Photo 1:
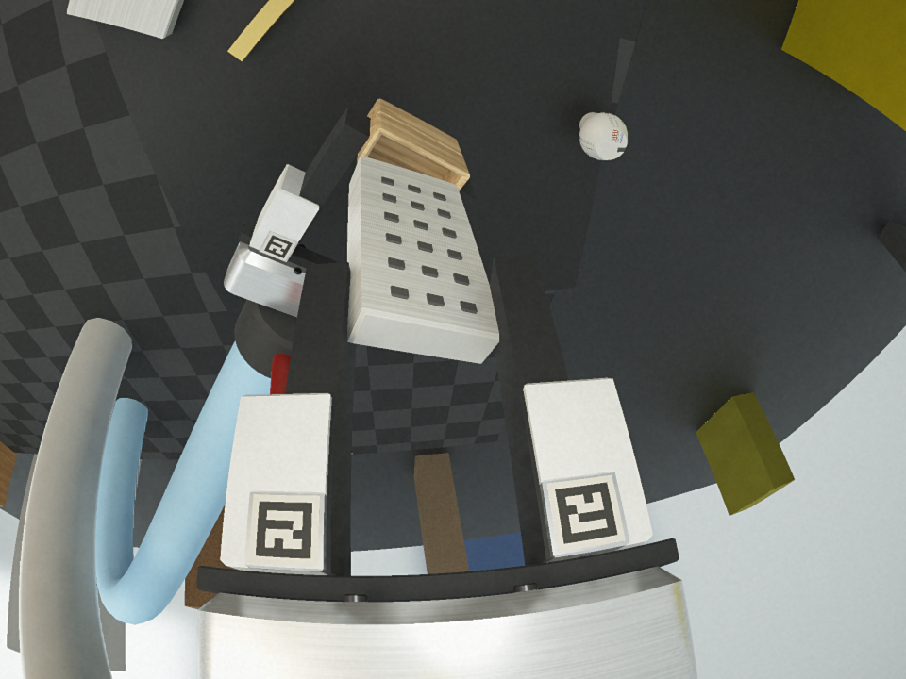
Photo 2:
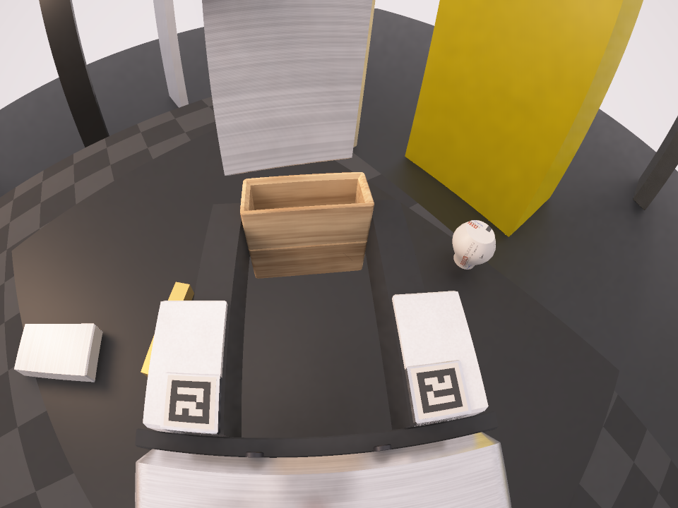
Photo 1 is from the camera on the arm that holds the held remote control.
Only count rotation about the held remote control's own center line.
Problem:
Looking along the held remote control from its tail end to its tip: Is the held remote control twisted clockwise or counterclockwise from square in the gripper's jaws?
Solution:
clockwise
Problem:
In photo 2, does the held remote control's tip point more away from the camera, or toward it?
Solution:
away
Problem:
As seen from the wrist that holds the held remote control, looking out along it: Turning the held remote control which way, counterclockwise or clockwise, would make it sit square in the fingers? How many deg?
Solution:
counterclockwise, 25°
